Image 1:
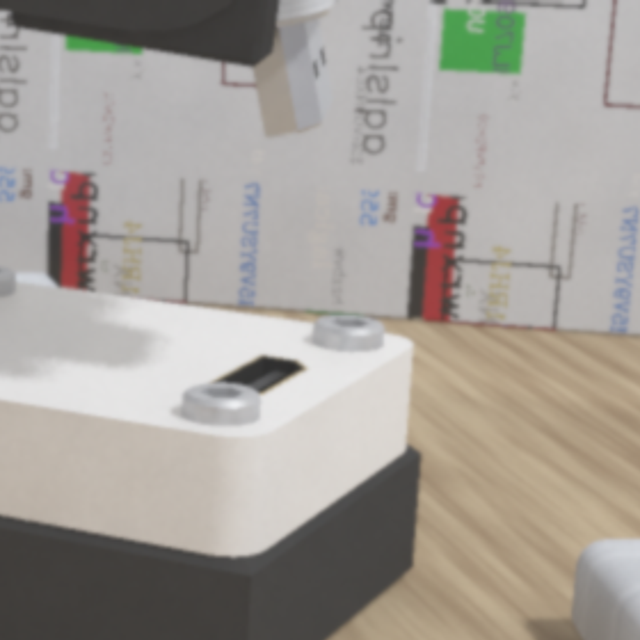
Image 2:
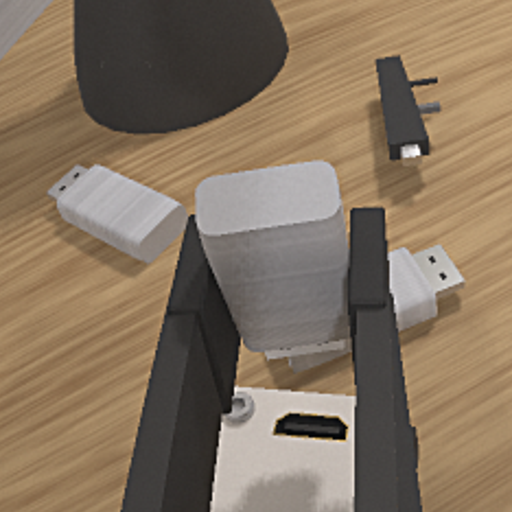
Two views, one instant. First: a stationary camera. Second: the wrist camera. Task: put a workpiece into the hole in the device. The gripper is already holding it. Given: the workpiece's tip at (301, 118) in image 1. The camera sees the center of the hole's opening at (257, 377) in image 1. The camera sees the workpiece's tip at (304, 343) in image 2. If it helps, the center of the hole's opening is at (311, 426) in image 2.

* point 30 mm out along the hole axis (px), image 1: (275, 32)
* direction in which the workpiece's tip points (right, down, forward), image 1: [0.21, 0.93, 0.32]
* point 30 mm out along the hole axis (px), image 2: (281, 336)
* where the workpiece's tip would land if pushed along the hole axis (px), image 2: (325, 411)
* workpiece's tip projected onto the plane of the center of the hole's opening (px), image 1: (286, 388)
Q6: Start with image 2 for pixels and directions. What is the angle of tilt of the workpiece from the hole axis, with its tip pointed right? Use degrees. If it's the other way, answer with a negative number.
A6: 0
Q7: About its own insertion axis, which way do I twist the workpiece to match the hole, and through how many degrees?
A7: Clockwise, through 16 degrees.
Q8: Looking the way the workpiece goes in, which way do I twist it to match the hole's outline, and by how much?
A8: Clockwise, 16°
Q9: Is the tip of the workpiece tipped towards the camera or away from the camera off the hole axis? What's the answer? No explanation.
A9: away
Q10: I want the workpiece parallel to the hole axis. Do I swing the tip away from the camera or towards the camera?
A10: towards
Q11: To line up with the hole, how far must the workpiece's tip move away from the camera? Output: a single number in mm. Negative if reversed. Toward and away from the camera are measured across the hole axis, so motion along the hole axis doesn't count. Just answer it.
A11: -2.4
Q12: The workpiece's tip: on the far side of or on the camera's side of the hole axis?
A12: far side
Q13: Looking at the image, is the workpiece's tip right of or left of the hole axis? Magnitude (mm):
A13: 3.5 mm right
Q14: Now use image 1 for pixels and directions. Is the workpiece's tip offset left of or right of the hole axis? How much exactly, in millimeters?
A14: 2.6 mm right
